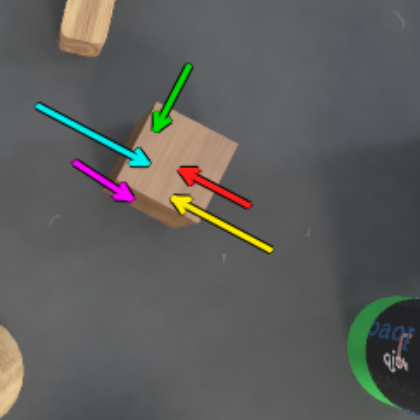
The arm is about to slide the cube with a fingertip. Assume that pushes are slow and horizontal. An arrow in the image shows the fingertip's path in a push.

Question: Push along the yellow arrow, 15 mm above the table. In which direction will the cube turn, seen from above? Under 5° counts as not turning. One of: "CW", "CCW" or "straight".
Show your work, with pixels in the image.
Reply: The push goes from (270, 249) to (173, 198).
In the image, it goes mostly left.
The center of mass is at (165, 168).
The push's line passes below the center of mass.
Pushing left, below the center of mass, turns it clockwise.
Answer: CW
